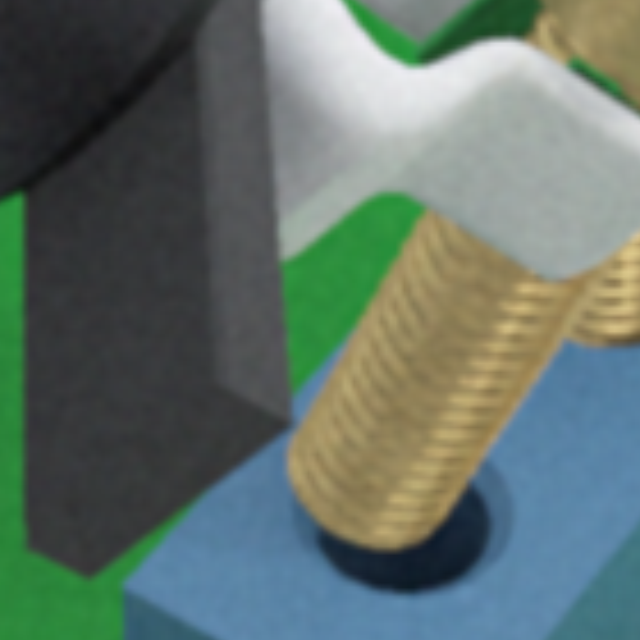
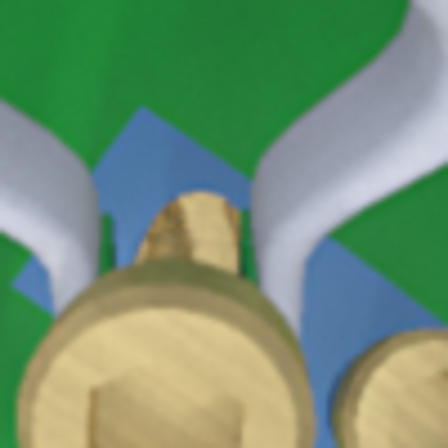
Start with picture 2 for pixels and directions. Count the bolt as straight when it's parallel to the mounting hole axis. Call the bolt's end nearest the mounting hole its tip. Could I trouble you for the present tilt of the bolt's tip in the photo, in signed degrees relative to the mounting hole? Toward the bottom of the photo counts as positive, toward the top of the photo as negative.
-18°
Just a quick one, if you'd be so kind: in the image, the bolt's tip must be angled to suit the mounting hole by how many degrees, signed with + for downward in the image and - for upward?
+18°
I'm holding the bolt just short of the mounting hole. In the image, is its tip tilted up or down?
Up
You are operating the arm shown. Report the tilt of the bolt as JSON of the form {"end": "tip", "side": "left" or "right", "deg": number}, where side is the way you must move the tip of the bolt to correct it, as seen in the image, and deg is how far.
{"end": "tip", "side": "left", "deg": 3}
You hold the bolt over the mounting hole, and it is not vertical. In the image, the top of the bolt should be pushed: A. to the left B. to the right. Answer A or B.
B
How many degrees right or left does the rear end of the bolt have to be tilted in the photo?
3° right.
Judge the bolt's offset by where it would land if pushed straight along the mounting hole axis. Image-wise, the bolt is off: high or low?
High
